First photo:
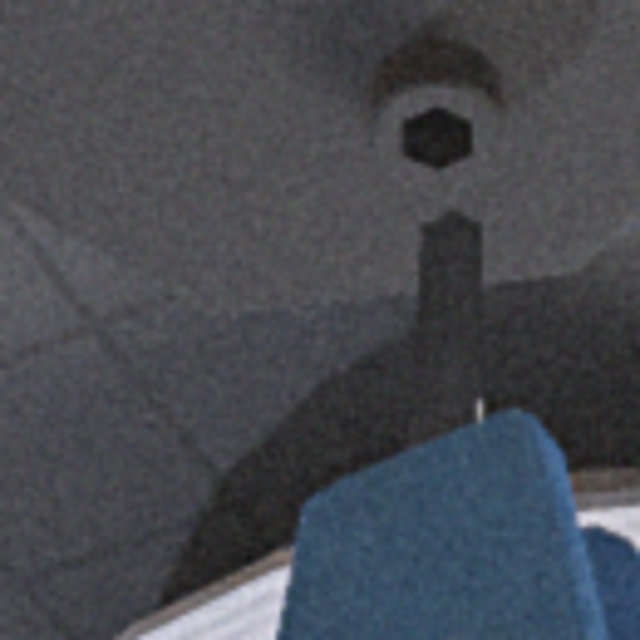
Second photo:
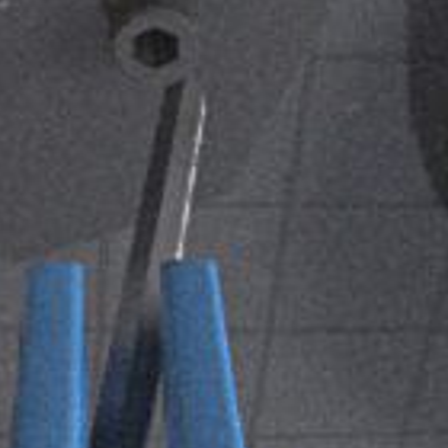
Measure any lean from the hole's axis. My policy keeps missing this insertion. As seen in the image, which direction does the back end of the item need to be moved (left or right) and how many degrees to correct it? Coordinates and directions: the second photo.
Right, 9.1 degrees

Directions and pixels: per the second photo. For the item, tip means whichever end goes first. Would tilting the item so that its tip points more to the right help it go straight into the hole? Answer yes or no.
no

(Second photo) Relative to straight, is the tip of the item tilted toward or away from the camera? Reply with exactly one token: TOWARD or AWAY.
AWAY

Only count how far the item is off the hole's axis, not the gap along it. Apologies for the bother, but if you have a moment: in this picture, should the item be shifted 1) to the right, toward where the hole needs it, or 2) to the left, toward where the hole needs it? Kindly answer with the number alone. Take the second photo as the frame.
2

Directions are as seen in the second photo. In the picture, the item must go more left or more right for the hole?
More left

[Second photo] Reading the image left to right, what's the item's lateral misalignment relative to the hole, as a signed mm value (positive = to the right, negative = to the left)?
+2.3 mm
